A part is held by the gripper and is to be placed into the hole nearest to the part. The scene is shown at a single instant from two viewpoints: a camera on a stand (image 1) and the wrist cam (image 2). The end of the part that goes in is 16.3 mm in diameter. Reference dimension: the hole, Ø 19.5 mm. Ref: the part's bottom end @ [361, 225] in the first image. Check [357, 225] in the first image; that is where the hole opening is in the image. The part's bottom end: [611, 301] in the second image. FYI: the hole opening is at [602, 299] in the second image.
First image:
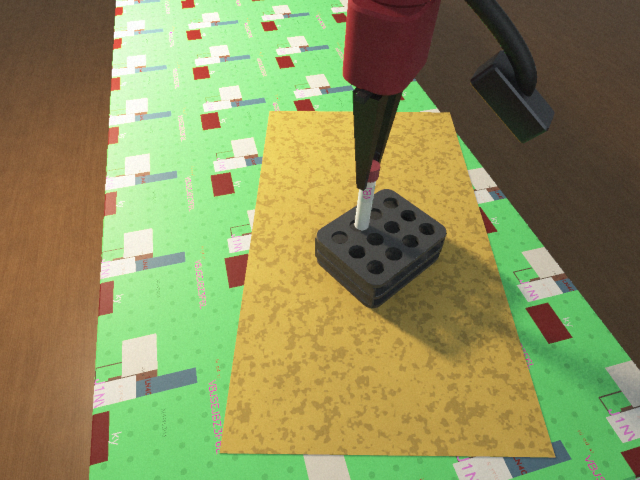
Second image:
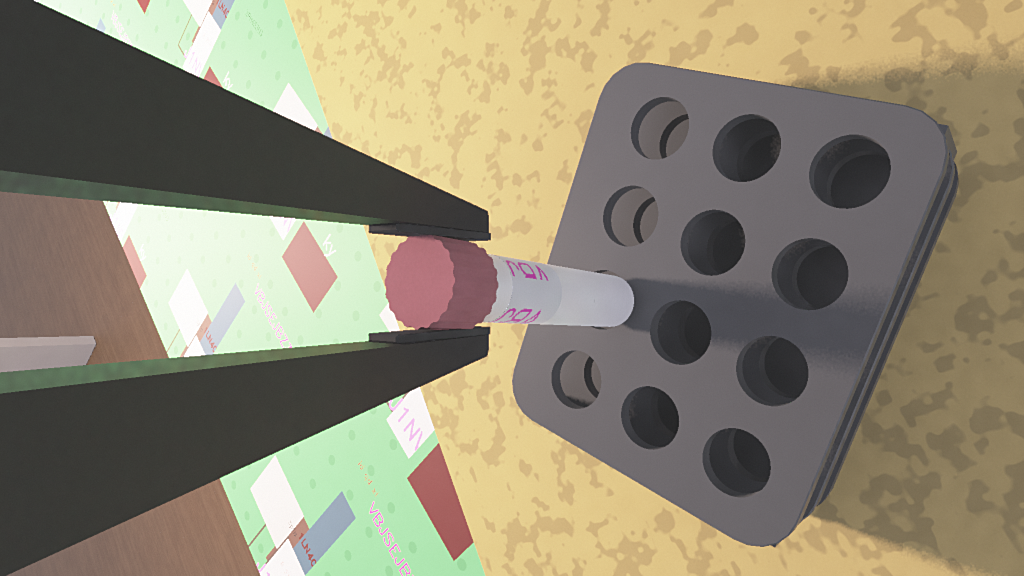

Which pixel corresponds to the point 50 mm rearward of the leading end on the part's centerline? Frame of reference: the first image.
[366, 193]
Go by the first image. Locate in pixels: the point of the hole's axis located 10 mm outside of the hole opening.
[358, 219]
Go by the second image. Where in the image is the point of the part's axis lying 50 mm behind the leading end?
[522, 291]
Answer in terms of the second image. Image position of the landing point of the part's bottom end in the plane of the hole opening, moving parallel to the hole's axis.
[615, 301]
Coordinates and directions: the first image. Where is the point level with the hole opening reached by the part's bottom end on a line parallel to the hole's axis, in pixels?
[361, 227]
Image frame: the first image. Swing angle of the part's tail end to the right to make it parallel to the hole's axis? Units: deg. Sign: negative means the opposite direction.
-2
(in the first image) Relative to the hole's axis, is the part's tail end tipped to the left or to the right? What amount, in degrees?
right, 2°
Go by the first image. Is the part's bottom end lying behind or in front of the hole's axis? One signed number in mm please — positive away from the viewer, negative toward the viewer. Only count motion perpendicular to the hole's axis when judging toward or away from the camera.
-2.2
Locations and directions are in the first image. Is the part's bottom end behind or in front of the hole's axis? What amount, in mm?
in front, 2.2 mm
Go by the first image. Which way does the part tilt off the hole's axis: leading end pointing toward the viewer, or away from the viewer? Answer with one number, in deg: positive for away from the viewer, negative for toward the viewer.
-1
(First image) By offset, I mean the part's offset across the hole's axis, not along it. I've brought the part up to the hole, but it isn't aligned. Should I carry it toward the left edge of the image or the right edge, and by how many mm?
The left edge, 4.4 mm
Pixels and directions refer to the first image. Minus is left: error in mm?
4.4 mm
